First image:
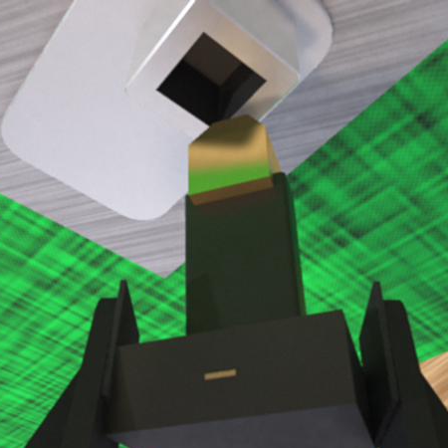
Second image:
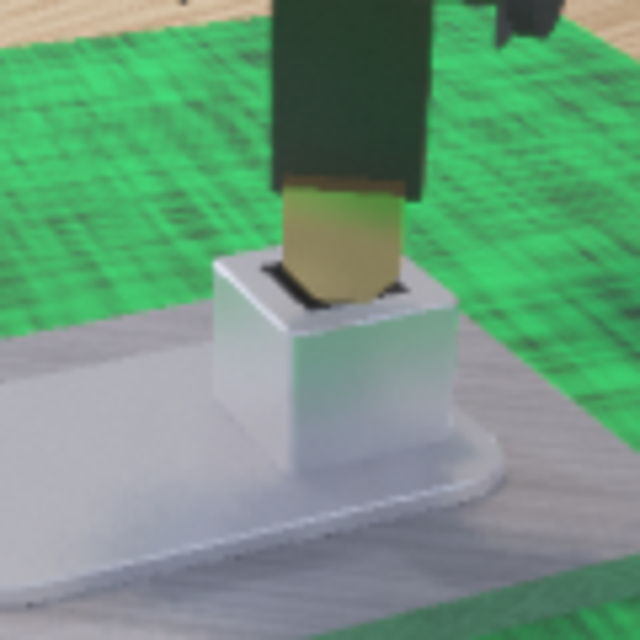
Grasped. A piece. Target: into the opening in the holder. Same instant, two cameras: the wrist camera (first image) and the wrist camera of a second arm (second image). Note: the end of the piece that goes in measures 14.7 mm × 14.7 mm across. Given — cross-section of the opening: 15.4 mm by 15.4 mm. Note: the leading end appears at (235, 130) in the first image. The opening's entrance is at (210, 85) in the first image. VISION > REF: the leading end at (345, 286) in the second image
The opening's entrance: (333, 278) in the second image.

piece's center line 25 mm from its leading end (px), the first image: (241, 234)
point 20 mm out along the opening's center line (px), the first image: (205, 151)
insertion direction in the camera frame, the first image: [0.05, -0.79, 0.61]
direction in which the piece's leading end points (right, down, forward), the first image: [-0.02, -0.88, 0.47]
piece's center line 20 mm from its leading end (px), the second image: (348, 156)
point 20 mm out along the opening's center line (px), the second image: (337, 141)
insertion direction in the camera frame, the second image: [0.03, 0.92, 0.38]
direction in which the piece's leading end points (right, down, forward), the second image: [0.06, 0.84, 0.54]
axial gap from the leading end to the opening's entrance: 3.4 mm
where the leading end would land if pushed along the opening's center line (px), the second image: (344, 309)
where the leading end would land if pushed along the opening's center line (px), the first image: (235, 120)

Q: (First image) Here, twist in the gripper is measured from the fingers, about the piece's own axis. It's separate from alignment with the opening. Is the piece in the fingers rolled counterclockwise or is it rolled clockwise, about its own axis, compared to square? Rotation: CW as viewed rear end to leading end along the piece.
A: counterclockwise

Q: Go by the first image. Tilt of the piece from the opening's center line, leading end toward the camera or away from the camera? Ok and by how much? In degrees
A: 9° toward

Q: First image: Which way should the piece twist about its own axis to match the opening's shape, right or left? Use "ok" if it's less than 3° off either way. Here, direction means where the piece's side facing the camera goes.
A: left

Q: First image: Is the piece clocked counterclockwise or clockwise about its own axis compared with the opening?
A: clockwise

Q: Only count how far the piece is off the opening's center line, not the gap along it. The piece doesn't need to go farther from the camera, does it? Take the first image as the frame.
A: No, it doesn't.

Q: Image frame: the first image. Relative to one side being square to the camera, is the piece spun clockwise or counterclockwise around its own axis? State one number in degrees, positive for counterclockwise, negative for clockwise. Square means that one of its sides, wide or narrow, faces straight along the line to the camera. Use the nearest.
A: 14

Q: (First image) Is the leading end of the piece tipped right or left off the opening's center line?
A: left

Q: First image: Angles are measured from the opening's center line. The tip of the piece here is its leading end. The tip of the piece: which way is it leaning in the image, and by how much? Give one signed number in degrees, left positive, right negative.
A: 4°

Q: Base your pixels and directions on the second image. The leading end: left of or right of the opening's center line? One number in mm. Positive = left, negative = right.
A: -1.6

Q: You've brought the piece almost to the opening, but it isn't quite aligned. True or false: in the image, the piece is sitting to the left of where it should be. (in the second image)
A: False
